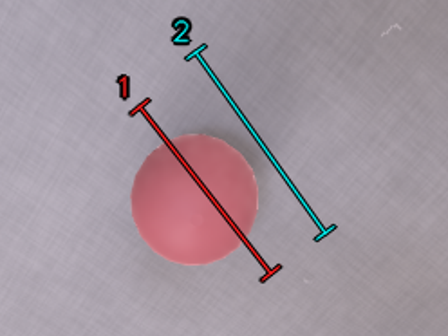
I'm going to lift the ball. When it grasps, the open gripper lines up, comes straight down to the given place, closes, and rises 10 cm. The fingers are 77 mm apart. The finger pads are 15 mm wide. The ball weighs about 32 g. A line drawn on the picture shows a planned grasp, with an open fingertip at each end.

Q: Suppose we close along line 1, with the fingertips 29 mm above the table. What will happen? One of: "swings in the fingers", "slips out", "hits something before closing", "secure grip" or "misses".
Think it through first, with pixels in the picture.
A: Open fingertips: (139, 106) and (270, 273)
Way in: clear.
The fingers overlap it by 18 mm from their tips.
Width at the pads: 44 mm
Once gripped, the pads press on it about 10° from head-on.
Weight: about 32 g
Center of mass: (194, 201), 6 mm horizontally from the middle of where it's gripped
The pads can hold that.
Answer: secure grip
